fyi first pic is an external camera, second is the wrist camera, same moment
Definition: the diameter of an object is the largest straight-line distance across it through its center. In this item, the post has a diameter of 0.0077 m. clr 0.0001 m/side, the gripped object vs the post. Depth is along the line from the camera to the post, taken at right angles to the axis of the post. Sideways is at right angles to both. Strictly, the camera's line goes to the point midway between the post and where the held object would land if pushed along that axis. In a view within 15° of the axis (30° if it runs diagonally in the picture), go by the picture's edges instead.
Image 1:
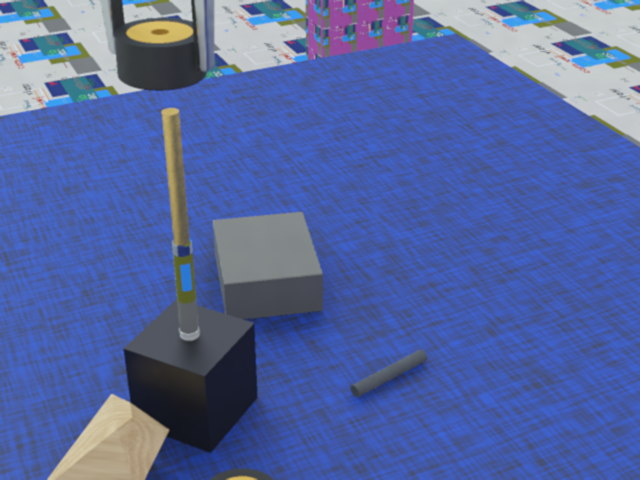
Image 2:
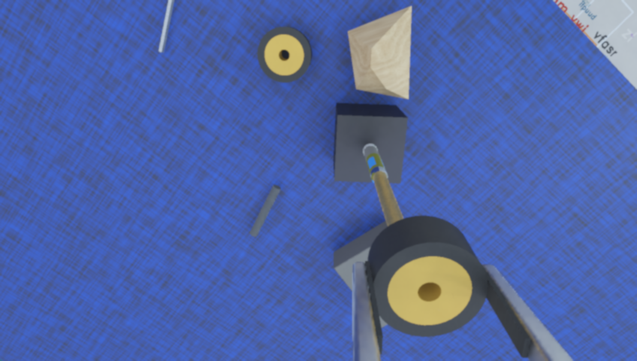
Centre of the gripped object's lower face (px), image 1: (162, 74)
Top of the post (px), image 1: (170, 111)
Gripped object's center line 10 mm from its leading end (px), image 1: (161, 53)
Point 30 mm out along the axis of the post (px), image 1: (164, 47)
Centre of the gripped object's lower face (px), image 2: (418, 259)
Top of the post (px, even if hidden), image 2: (399, 232)
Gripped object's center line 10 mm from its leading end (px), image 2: (423, 275)
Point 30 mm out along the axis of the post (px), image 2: (413, 272)
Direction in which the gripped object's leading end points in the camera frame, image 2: [0.03, -0.37, 0.93]
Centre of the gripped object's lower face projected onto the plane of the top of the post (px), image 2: (410, 240)
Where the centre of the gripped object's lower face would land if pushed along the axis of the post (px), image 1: (165, 106)
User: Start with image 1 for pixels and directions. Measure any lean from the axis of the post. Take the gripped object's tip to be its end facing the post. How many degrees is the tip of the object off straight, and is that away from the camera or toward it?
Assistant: 1.8°, toward the camera
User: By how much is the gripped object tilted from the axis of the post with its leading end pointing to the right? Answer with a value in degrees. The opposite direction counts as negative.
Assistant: -1.7
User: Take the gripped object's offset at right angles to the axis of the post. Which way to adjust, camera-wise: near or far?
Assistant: Near.
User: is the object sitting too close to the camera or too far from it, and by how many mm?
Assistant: too far from the camera, 6.1 mm
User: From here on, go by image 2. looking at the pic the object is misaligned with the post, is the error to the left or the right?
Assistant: to the right
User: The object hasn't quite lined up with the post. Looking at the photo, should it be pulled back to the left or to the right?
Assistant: It should be pulled back to the left.
